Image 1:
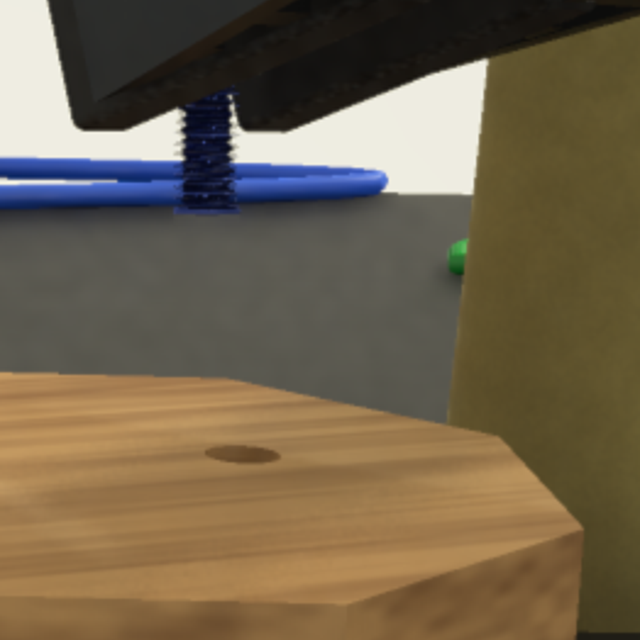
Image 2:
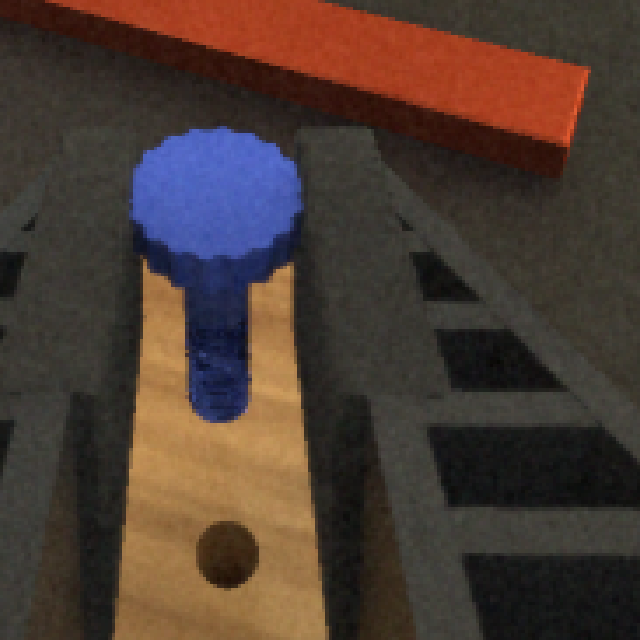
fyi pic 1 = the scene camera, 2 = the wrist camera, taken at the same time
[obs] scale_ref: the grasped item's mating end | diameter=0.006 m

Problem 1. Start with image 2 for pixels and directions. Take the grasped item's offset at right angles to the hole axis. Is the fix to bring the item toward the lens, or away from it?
Toward the lens, 6.0 mm.
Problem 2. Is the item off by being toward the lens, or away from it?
Away from the lens, 6.0 mm.
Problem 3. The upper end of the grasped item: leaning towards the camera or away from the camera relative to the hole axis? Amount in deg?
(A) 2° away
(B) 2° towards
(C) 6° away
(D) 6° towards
C
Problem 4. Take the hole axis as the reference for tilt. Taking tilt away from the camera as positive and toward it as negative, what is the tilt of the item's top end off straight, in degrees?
+6°
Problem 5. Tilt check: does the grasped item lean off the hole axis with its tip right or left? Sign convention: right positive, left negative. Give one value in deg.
-4
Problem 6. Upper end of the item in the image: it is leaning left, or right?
right
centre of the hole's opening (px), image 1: (242, 454)
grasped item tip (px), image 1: (206, 213)
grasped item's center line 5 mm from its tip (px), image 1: (206, 155)
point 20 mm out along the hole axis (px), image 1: (254, 223)
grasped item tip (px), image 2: (219, 396)
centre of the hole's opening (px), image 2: (227, 553)
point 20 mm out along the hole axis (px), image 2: (212, 461)
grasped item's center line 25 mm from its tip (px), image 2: (215, 211)
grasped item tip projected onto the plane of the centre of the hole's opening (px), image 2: (232, 492)
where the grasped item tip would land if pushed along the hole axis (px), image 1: (195, 439)
